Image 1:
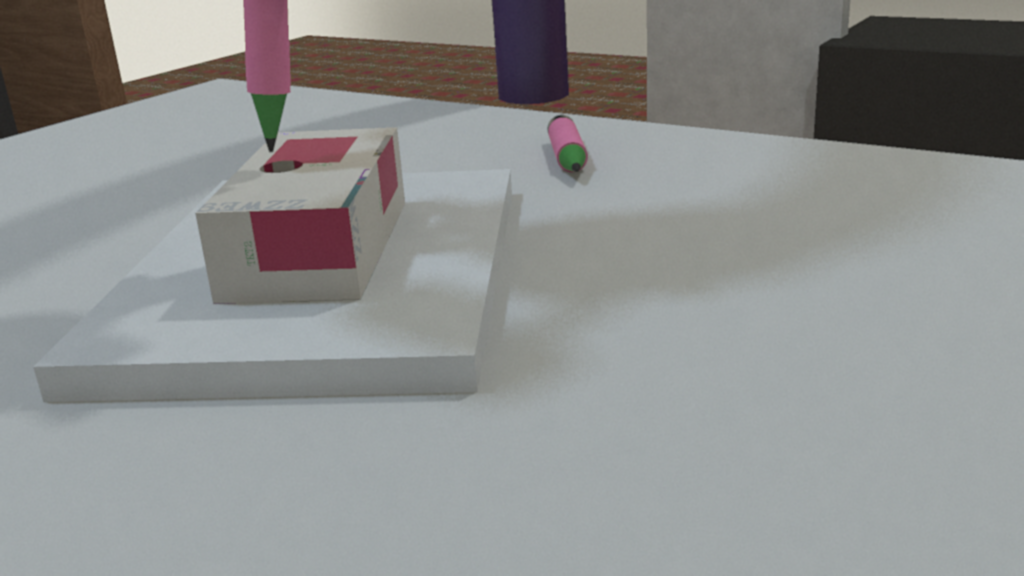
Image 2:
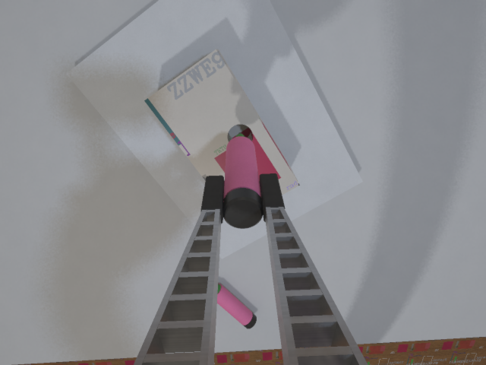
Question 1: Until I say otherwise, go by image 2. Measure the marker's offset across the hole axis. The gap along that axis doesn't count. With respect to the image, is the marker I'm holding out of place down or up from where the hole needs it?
up

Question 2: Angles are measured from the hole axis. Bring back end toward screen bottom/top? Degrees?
Toward screen top, 8°
